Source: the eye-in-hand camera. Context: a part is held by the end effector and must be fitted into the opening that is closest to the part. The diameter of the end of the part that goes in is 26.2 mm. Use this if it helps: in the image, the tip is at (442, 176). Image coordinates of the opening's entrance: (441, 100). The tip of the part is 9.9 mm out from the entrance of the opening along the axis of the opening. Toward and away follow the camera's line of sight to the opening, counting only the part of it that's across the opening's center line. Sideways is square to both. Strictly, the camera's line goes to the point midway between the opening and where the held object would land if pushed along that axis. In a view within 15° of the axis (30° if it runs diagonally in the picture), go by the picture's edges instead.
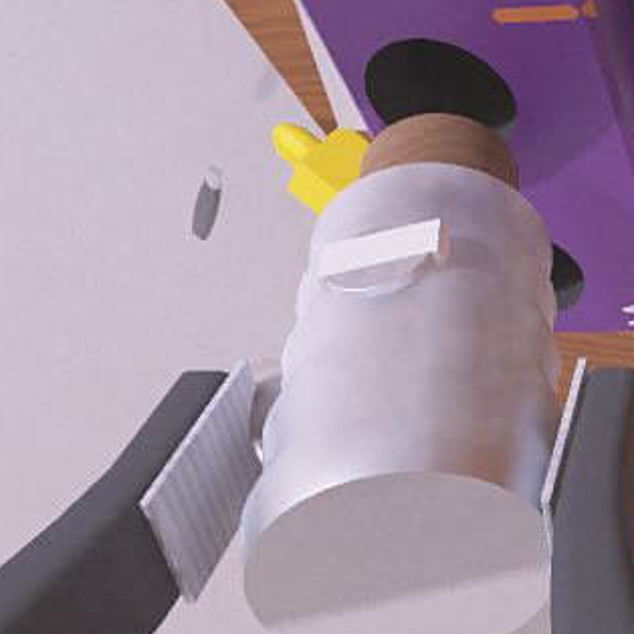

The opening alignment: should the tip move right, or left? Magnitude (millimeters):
5.4 mm left

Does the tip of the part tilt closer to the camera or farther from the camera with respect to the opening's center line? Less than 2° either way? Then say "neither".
farther

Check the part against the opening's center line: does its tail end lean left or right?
right

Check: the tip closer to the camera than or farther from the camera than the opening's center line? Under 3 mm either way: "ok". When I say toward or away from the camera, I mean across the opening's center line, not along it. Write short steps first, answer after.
Tip at (442, 176), opening at (441, 100)
Gap along the axis ≈ 9.9 mm
Pushed straight in, it lands at (459, 138)
Its miss has a component of 27.8 px farther from the camera
Scale that way ≈ 3.94 px/mm
Offset = 27.8 / 3.94 = 7.1 mm
So: farther
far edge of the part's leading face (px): (419, 231)
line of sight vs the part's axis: 32°
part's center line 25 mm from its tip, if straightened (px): (393, 284)
